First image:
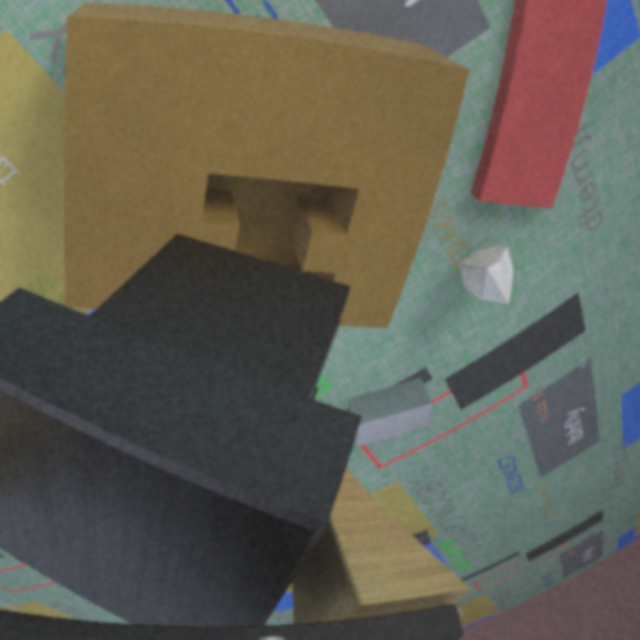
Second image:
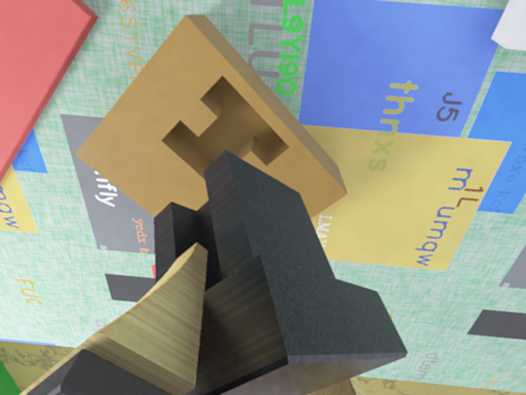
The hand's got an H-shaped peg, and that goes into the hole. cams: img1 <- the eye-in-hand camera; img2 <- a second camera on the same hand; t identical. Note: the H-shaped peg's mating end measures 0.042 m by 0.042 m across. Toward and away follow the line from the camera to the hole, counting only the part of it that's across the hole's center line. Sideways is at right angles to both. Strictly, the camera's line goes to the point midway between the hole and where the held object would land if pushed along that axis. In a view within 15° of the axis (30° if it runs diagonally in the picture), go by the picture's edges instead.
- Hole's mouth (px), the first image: (272, 248)
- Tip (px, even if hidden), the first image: (248, 329)
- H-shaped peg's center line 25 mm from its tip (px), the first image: (208, 392)
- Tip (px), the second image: (229, 202)
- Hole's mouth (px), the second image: (224, 143)
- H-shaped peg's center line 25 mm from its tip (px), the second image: (241, 256)
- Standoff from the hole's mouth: 40.3 mm
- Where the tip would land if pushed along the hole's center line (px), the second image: (241, 161)
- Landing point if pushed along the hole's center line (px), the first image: (233, 243)
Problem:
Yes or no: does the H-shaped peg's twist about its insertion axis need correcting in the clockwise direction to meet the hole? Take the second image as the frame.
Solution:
Yes
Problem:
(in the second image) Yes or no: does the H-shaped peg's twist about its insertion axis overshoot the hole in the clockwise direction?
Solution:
No
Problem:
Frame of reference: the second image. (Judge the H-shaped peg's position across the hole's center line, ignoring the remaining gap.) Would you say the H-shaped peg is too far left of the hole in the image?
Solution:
No
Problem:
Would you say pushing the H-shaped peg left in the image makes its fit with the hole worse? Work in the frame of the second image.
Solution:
No
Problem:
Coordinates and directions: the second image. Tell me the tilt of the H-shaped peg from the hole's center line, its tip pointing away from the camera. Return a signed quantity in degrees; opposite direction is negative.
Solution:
-13
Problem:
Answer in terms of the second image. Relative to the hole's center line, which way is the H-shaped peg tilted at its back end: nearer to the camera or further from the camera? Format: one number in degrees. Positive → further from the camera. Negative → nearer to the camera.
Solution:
13
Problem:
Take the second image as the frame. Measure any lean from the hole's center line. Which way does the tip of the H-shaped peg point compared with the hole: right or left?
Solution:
Left
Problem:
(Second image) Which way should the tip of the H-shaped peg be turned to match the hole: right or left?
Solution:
Right
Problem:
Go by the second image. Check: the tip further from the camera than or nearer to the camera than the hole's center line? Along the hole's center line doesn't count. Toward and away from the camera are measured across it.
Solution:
Further
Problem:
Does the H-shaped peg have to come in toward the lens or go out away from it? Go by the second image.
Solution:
in
